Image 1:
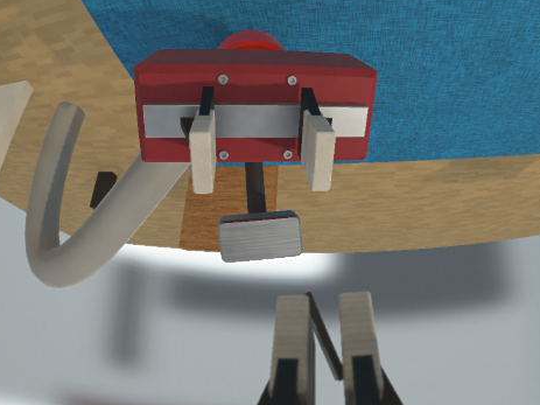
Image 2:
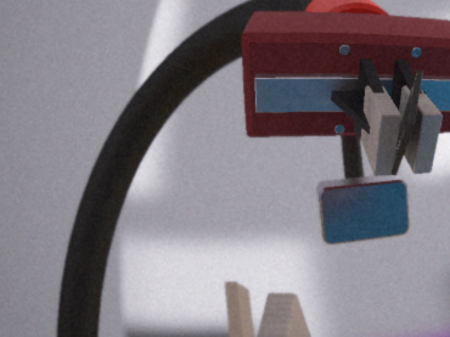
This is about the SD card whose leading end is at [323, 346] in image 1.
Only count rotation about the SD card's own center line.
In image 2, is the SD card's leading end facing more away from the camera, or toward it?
toward
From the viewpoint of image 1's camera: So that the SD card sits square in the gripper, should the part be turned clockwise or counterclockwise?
clockwise
